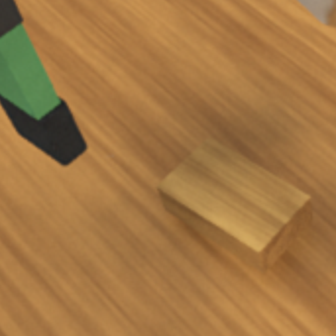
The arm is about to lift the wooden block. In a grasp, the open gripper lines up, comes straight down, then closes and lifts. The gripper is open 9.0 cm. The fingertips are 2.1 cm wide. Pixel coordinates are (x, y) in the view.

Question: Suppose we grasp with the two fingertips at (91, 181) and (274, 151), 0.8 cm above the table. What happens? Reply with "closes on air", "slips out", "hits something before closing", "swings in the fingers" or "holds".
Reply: slips out
